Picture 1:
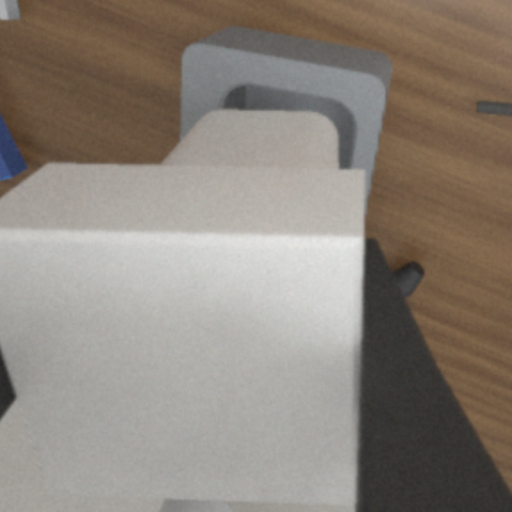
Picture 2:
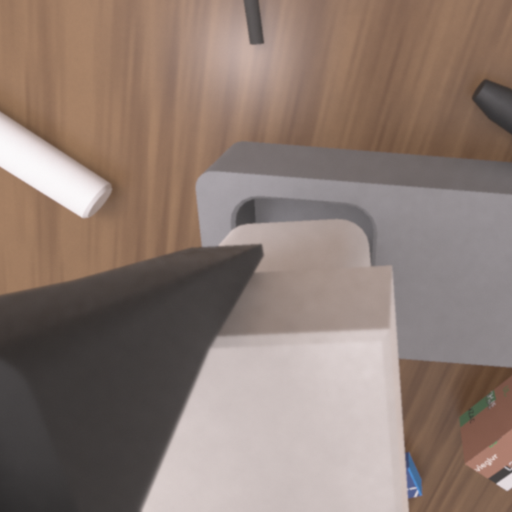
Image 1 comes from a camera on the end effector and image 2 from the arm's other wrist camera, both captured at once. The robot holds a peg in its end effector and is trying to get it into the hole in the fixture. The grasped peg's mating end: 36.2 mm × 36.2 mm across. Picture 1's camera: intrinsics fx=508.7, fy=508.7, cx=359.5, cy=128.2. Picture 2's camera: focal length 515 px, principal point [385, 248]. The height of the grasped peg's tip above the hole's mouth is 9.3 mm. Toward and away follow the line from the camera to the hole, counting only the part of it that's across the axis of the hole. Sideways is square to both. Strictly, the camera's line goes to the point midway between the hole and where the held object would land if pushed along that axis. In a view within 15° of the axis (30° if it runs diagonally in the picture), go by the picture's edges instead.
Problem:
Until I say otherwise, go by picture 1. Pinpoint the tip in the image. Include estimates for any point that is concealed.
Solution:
[270, 173]
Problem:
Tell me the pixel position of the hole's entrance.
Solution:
[283, 155]
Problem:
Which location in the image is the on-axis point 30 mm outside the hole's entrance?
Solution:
[248, 210]
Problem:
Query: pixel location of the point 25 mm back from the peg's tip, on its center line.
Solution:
[248, 226]
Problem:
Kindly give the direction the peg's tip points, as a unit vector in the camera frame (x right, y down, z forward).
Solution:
[0.03, -0.38, 0.93]
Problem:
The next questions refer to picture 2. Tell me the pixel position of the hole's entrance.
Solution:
[304, 264]
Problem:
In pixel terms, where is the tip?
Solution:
[302, 286]
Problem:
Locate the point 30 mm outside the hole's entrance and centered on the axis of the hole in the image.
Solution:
[280, 331]
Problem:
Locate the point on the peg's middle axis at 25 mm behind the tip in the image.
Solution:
[282, 338]
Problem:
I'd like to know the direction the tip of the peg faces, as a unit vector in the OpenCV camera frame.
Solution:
[0.03, -0.38, 0.93]
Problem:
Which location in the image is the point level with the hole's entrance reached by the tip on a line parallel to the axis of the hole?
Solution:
[308, 268]
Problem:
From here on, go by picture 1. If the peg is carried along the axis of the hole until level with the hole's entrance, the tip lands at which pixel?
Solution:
[279, 159]
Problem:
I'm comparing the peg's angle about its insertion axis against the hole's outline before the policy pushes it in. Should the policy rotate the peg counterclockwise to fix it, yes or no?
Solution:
No.
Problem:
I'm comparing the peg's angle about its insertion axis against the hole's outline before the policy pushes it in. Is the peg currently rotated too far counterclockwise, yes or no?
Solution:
Yes.
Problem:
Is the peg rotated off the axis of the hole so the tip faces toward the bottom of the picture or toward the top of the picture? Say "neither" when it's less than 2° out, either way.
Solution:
neither
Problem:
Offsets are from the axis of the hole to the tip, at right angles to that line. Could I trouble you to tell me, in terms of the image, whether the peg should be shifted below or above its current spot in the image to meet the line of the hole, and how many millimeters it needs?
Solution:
Above, 1.1 mm
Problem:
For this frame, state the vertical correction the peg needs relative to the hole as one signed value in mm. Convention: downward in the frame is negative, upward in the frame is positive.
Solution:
+1.1 mm
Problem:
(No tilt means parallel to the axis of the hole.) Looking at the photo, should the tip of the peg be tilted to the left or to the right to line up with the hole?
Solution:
To the right.
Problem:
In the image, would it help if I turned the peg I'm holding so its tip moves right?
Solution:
Yes
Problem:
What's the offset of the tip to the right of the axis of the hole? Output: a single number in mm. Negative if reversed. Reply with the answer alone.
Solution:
-1.2
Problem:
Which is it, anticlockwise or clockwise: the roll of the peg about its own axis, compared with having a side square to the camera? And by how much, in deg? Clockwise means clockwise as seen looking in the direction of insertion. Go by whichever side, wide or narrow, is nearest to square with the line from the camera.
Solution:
23° anticlockwise
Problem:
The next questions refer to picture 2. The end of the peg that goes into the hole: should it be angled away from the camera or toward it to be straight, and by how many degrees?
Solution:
Toward the camera, 6°
